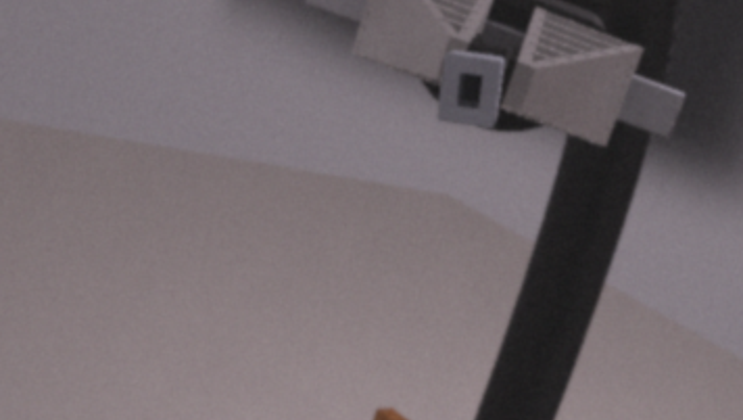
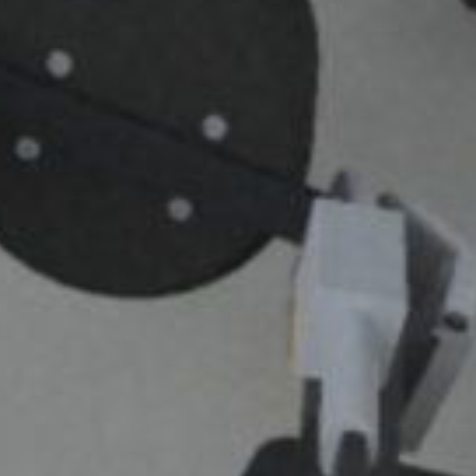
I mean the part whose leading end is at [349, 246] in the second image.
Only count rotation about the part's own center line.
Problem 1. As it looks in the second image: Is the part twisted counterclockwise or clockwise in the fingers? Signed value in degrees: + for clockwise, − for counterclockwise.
12.0
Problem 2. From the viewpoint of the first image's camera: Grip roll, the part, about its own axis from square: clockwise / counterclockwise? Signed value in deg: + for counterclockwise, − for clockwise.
12.0
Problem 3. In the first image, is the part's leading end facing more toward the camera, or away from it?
Toward
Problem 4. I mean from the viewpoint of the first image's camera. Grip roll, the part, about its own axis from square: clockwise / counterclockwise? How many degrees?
12.0° counterclockwise
